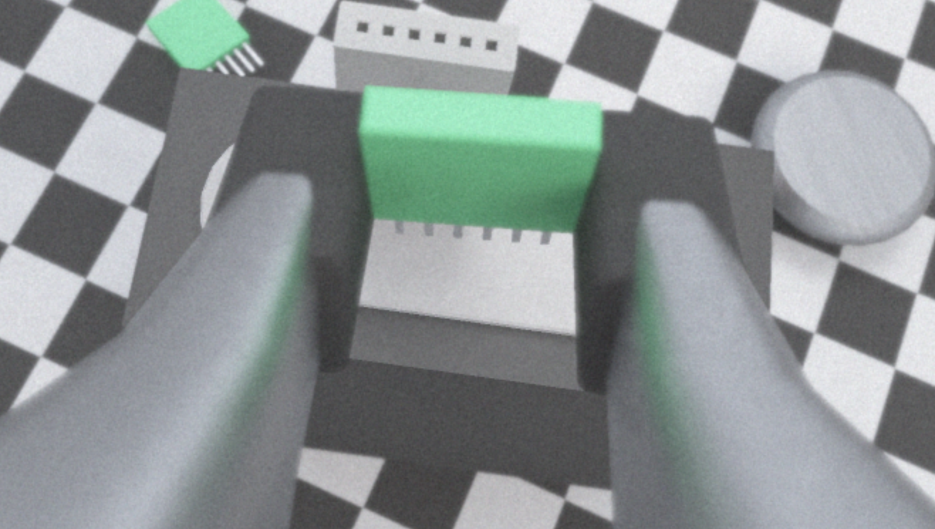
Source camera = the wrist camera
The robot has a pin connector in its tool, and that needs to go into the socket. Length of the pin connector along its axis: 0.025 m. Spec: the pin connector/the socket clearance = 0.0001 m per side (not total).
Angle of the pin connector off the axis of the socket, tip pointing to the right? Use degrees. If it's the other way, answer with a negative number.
3.9

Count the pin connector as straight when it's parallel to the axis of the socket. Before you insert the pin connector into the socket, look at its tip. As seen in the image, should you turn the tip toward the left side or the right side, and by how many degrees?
The left side, 3.9 degrees

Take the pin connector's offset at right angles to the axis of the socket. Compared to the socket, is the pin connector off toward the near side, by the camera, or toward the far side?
Toward the near side, 21 mm.

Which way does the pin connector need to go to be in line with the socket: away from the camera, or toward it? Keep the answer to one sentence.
It needs to go away from the camera.

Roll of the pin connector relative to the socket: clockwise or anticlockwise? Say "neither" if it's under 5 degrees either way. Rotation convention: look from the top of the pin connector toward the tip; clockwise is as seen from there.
neither

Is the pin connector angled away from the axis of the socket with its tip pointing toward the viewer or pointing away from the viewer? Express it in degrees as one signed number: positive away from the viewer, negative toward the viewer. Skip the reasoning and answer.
-0.1

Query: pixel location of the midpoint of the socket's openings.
[427, 35]

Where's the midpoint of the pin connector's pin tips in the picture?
[472, 235]

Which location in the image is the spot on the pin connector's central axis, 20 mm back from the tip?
[479, 143]

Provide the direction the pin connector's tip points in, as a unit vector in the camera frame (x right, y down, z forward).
[0.01, 0.35, 0.94]

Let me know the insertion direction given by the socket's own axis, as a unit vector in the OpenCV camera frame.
[-0.06, 0.34, 0.94]

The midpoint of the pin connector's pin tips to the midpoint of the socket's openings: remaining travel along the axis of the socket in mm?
4 mm

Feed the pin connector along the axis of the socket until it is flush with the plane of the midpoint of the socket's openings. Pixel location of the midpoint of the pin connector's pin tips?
[468, 247]

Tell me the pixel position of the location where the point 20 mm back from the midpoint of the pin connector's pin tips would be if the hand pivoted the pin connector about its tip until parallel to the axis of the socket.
[497, 146]
